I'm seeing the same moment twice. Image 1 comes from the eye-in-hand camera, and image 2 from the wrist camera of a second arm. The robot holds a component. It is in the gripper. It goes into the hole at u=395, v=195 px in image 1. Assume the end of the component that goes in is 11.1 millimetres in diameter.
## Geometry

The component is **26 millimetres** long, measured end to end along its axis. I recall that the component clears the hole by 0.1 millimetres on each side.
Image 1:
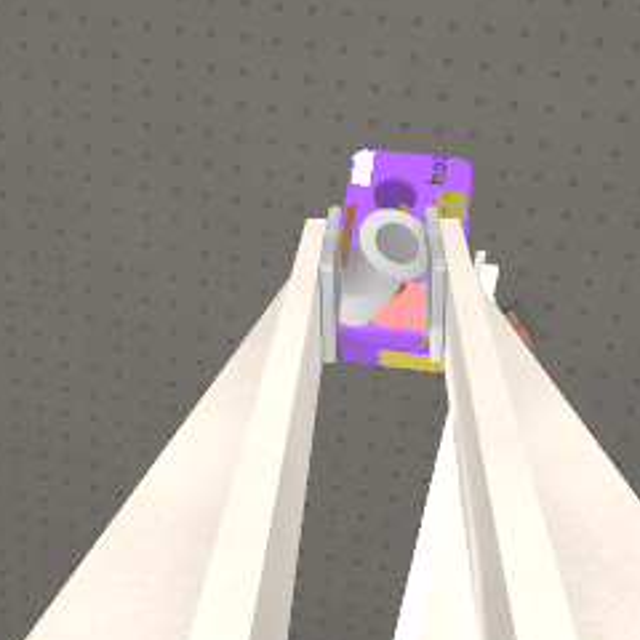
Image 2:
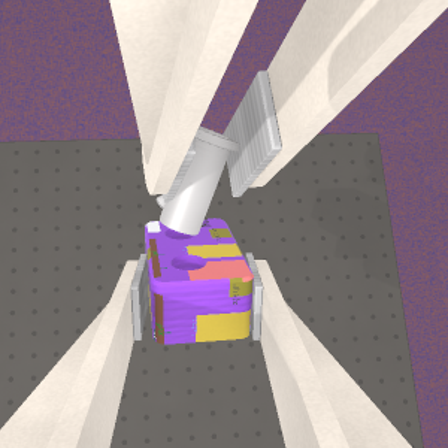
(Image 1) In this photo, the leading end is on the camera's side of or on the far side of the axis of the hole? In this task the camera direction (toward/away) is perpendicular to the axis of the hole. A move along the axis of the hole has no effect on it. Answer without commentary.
camera's side
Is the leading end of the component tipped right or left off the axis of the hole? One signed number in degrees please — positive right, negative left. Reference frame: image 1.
-21
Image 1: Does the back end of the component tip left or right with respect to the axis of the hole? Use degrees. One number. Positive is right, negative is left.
21
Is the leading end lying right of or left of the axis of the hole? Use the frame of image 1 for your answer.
left
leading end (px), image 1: [352, 302]
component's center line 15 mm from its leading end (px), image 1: [377, 269]
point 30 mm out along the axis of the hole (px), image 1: [397, 120]
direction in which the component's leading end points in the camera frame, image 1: [-0.32, 0.49, 0.81]
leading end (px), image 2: [179, 226]
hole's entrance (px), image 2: [180, 233]
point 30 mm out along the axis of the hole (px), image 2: [179, 149]
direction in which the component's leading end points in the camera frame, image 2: [-0.34, 0.88, 0.32]
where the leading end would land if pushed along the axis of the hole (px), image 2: [179, 288]
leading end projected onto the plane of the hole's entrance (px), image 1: [355, 339]
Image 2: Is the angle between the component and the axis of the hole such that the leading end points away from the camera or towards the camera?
towards
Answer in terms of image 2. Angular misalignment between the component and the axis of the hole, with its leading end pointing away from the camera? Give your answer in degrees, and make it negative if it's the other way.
-6
